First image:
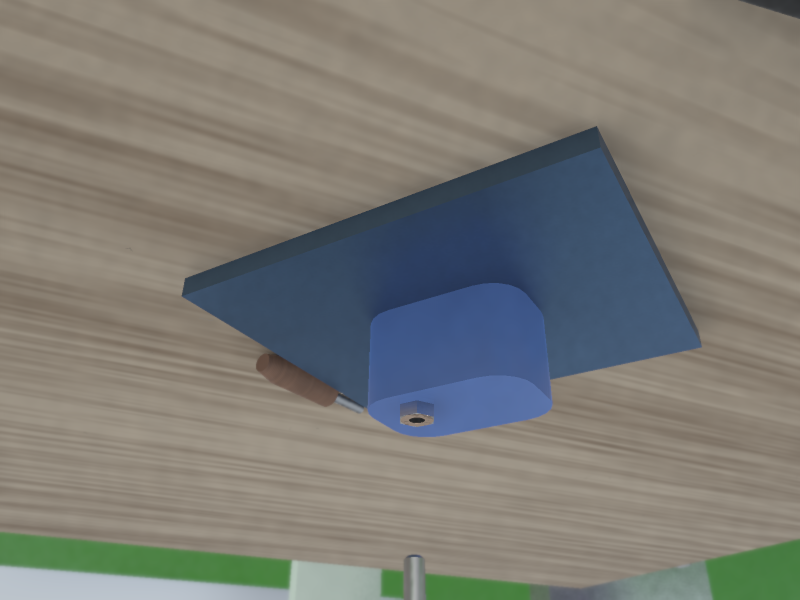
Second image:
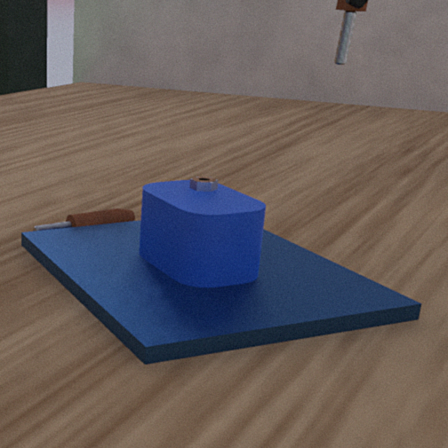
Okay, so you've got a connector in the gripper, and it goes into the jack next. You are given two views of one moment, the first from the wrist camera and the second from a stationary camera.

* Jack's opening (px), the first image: (416, 420)
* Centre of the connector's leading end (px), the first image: (414, 556)
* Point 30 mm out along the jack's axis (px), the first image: (417, 535)
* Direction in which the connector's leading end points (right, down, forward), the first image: [0.00, -0.83, 0.56]
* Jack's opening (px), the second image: (204, 179)
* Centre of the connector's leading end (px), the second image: (339, 64)
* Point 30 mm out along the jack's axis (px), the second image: (210, 99)
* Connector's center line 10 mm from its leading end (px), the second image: (345, 34)
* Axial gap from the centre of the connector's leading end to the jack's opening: 43 mm
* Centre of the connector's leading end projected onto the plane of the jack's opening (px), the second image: (322, 184)
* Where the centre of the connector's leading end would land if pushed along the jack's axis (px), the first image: (414, 347)
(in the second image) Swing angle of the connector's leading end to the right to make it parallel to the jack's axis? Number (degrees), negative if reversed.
3
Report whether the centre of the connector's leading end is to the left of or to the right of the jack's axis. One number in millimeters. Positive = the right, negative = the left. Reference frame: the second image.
43
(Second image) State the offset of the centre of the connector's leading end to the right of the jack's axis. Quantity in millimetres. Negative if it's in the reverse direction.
43
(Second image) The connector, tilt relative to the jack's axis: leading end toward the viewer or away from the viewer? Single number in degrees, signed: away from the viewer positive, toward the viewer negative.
0
